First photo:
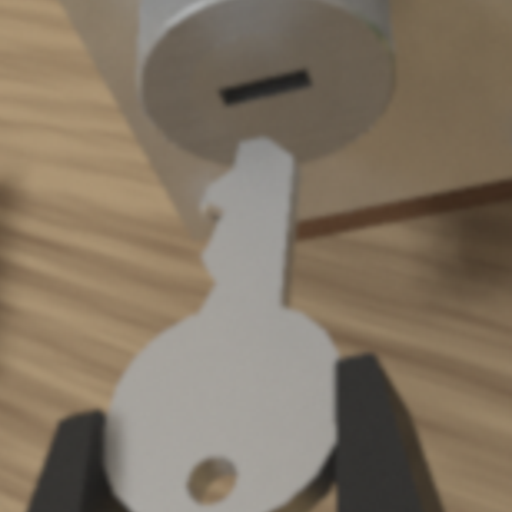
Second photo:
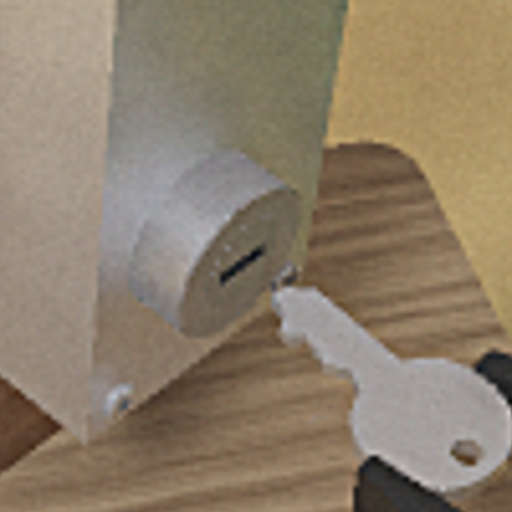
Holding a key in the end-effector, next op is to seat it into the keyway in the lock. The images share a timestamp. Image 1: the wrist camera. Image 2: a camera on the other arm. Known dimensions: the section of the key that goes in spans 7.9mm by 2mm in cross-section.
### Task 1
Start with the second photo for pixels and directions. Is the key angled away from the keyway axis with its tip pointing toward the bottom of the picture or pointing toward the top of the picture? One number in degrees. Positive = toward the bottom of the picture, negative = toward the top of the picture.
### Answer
-4
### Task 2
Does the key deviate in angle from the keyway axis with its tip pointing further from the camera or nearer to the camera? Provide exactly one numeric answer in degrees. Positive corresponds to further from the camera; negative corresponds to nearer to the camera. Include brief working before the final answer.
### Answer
If it were straight, the key would be seen about 67° from end-on
It's seen about 63° from end-on
Its back end leans 67 - 63 = 4° nearer to the camera, so its tip points further from the camera
Answer: 4
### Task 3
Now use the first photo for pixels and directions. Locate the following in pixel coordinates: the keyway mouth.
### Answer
(265, 87)
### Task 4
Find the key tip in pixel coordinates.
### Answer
(257, 146)
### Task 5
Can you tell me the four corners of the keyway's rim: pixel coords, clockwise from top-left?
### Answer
(216, 89), (306, 67), (313, 86), (225, 107)
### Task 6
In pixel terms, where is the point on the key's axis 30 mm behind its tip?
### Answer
(224, 445)
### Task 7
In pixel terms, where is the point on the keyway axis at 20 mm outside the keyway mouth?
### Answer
(269, 263)
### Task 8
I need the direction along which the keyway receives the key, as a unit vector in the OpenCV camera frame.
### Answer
[0.05, -0.81, 0.59]
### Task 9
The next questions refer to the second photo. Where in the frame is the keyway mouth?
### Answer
(241, 264)
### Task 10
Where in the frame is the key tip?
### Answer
(278, 296)
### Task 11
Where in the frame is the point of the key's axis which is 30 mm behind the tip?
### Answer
(444, 440)
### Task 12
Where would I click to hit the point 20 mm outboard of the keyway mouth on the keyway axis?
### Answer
(358, 350)
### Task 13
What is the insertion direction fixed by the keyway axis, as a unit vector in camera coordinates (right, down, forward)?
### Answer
[-0.69, -0.58, 0.43]
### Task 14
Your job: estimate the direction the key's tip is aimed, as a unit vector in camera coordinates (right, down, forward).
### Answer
[-0.61, -0.62, 0.49]
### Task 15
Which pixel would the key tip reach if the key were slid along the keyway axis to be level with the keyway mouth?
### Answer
(237, 266)
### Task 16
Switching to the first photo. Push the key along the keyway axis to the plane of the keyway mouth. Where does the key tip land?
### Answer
(255, 89)
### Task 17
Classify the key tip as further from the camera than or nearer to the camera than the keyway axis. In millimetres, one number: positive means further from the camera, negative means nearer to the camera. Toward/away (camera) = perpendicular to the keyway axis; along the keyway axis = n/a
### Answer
0.1
